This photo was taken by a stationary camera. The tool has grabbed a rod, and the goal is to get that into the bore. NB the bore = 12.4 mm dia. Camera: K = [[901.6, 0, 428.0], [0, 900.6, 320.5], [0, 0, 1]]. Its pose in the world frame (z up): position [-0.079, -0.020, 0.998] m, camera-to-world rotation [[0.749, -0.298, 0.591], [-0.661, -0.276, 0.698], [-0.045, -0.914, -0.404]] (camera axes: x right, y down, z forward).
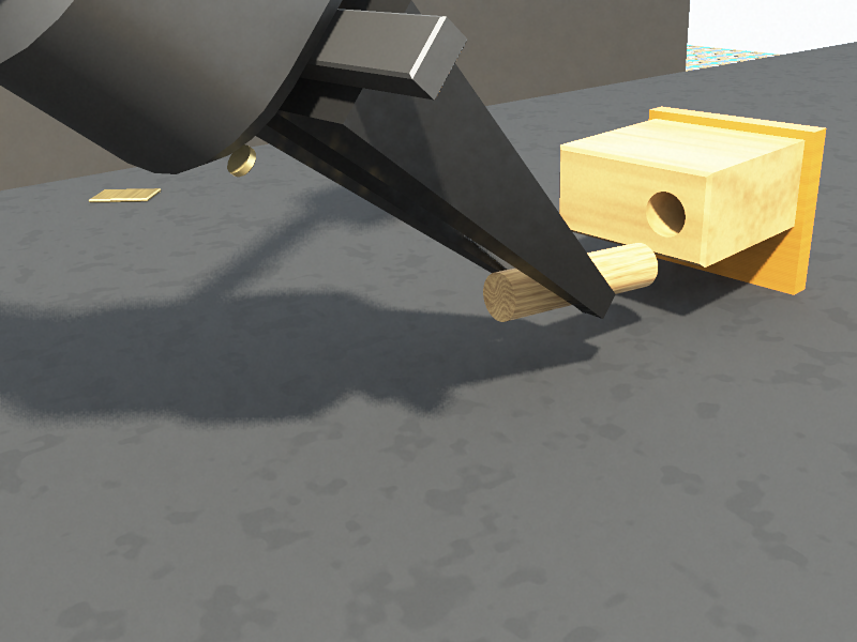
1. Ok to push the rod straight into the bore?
Not yet. Tilt the rod's tail end 7° toward the bottom of the picture and 2° nearer to the camera, pivoting on its leading end. Shift the rod 10.0 mm toward the top of the picture and 7.9 mm nearer to the camera. Then slide it straight in.
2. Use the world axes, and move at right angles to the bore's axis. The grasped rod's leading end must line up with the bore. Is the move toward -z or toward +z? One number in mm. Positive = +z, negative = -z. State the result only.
+12.6
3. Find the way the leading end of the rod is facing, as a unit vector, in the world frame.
[0.99, -0.10, -0.09]
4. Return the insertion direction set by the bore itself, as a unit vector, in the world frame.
[1.00, 0.00, 0.00]
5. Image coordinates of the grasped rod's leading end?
(640, 264)
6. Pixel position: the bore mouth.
(665, 214)
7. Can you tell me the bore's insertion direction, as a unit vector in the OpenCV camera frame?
[0.75, -0.30, 0.59]
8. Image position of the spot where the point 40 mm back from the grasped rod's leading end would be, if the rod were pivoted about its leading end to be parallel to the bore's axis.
(539, 308)
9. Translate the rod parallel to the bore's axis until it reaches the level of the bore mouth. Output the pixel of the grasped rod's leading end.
(657, 257)
